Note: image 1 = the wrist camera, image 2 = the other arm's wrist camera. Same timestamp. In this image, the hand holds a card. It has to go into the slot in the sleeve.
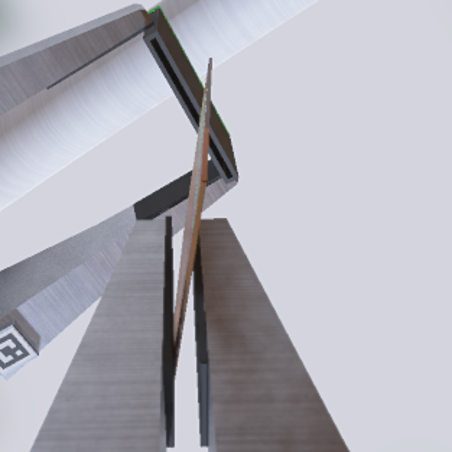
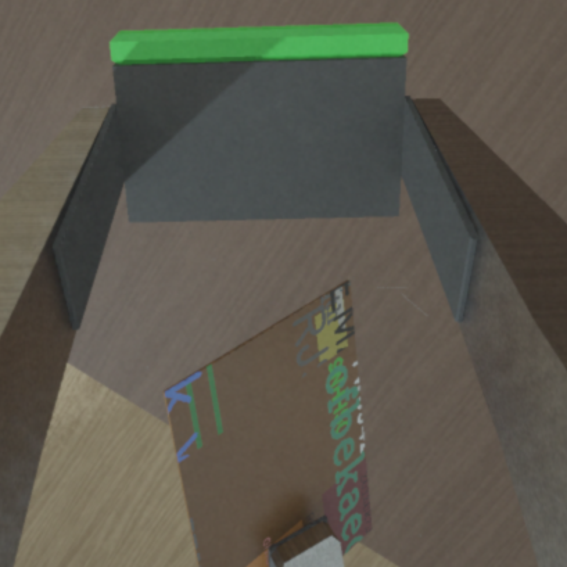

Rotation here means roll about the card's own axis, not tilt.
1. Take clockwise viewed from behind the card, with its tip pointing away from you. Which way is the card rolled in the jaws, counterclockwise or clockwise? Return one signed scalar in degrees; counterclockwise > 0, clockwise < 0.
-8.6
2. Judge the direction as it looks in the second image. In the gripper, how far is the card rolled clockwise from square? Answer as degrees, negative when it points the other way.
-8.6
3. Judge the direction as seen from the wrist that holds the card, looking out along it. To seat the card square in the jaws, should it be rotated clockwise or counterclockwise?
Counterclockwise
